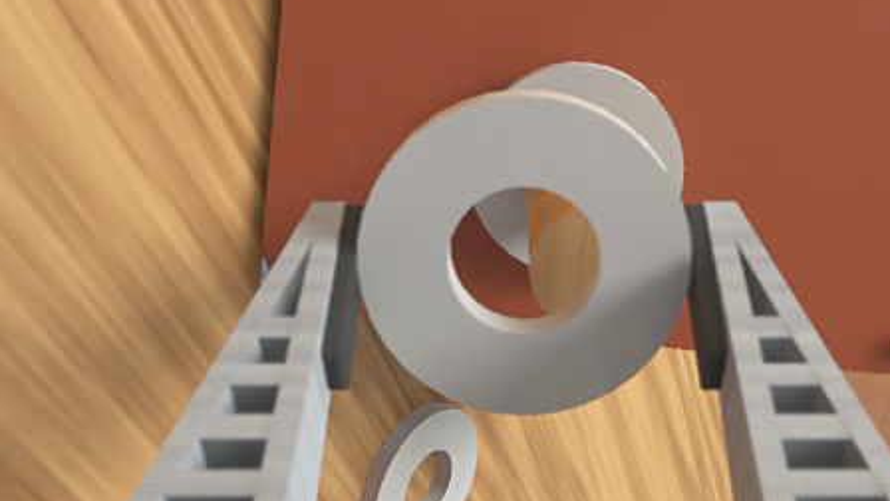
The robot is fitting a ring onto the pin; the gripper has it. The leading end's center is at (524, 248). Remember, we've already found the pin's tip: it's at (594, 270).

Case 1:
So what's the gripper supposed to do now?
Shift the ring 0.70 cm to the right and 0.64 cm away from the viewer. Then push it straight on.
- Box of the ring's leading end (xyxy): [363, 89, 685, 397]
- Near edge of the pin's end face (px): (588, 207)
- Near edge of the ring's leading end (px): (506, 90)
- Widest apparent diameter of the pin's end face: 131 px
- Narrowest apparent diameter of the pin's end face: 124 px
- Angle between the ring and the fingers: 29 degrees
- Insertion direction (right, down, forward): [0.00, -0.24, 0.97]
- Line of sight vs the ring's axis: 17 degrees
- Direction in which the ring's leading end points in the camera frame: [0.00, -0.24, 0.97]
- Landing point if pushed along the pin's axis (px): (524, 221)
